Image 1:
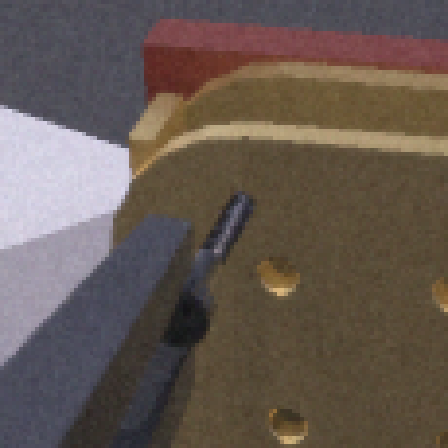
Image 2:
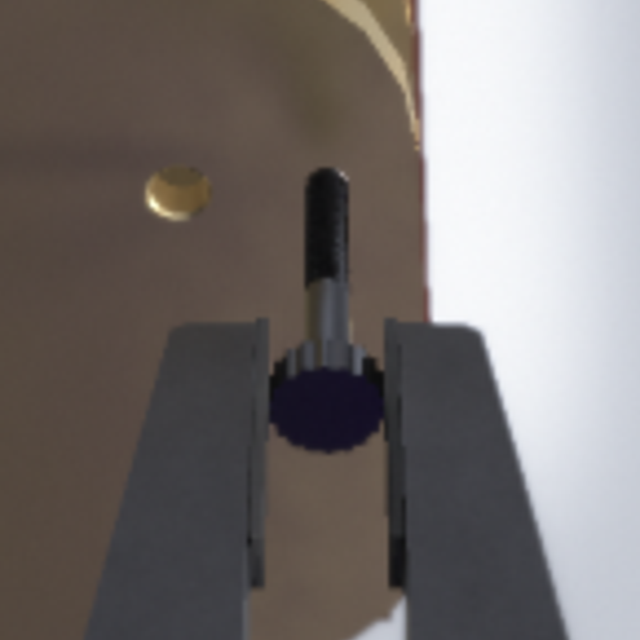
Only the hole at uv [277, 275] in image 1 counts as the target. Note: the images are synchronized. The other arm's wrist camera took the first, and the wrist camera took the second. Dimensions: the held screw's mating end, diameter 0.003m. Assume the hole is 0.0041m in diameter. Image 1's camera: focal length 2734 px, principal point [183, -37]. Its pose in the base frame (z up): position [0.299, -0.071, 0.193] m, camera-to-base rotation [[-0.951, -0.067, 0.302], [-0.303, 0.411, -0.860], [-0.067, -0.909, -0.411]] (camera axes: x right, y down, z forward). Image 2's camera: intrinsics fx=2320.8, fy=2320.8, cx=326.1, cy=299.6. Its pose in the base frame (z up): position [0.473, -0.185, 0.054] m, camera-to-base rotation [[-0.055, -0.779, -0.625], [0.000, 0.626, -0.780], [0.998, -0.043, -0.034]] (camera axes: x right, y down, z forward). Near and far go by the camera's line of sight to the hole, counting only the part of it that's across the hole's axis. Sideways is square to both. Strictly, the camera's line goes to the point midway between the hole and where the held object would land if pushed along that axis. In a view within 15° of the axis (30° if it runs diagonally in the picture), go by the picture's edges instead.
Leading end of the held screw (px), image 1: [242, 203]
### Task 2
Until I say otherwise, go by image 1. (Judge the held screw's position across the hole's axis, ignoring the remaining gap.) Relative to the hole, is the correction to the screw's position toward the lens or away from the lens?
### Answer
Away from the lens
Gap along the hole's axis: 3.1 mm
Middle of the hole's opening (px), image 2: [179, 192]
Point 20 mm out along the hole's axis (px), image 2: [163, 378]
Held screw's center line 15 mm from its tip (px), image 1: [201, 274]
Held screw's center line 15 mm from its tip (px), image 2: [326, 322]
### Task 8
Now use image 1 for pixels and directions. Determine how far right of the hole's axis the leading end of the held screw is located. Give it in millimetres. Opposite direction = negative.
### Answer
-7.1
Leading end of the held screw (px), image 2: [326, 183]
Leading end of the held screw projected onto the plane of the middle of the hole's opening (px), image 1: [251, 189]
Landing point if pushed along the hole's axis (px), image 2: [326, 157]
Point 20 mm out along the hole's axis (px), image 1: [224, 374]
